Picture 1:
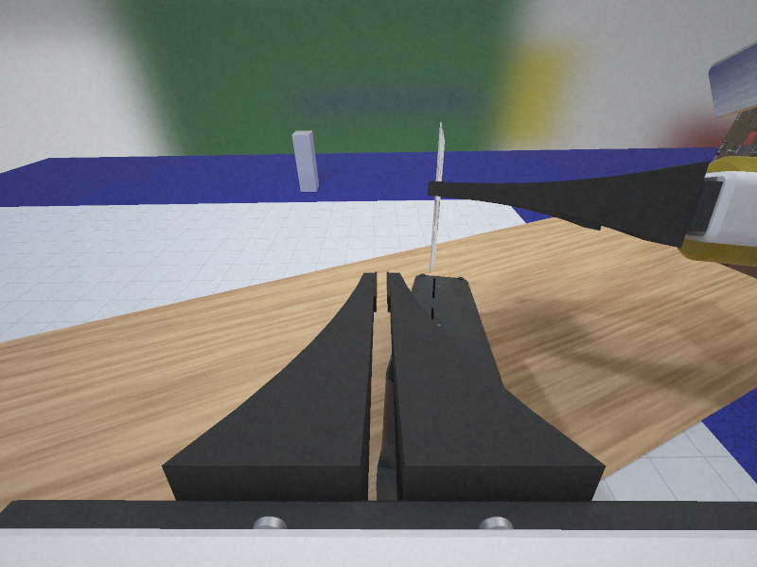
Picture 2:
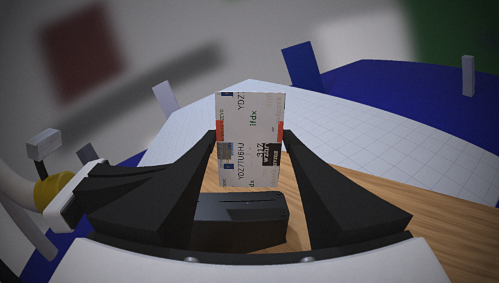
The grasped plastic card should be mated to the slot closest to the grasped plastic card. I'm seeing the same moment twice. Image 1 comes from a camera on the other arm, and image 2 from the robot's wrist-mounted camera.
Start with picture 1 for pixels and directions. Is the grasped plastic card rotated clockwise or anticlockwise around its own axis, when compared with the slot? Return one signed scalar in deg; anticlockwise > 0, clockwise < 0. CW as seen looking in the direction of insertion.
-3

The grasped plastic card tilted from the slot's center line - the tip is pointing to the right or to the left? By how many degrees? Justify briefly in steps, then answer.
Tip at (432, 265)
50 mm back along its center line: (438, 191)
If it were straight, that would be at (439, 191)
The difference has a component of 1.5 px to the left
At about 1.52 px/mm, that's 1.5 / 1.52 = 1.0 mm
Its tail end leans asin(1.0 / 50) = 1° that way, so its tip points to the right
So: 1 degree right

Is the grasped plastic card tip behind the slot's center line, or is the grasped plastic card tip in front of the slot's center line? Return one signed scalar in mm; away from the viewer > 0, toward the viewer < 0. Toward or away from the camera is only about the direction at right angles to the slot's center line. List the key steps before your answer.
Picture 1: tip at (432, 265), slot at (434, 287)
Picture 2: tip at (248, 186), slot at (247, 201)
Let g be the gap along the axis, d the offset away from picture 1's camera, and s the offset to the right in picture 1
s ≈ -2.4 mm
In picture 1 it looks 15.2 mm out along the axis: 0.97 g + 0.26 d = 15.2
In picture 2 it looks 1.1 mm across the axis (right is positive): 1.0 d + 0.03 s = 1.1
Solving: g = 15.4 mm, d = 1.2 mm
So: 1.2

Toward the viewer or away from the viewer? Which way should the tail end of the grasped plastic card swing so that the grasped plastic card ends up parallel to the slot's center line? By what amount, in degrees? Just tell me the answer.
1 degree toward
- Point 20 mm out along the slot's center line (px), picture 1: (436, 259)
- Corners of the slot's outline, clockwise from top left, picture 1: (433, 278), (435, 278), (434, 297), (432, 297)
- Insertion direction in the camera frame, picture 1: [-0.05, 0.96, 0.27]
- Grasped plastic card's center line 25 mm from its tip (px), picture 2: (248, 163)
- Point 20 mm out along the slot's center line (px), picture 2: (247, 184)
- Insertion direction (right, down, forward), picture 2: [0.01, 0.92, 0.39]
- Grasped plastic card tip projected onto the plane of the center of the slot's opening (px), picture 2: (248, 199)
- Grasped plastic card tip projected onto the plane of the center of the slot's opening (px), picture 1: (430, 286)

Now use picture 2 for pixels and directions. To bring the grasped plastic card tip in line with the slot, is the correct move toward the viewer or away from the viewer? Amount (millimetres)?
2.4 mm toward

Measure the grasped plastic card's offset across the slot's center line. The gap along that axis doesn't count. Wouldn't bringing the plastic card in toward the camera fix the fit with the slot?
Yes
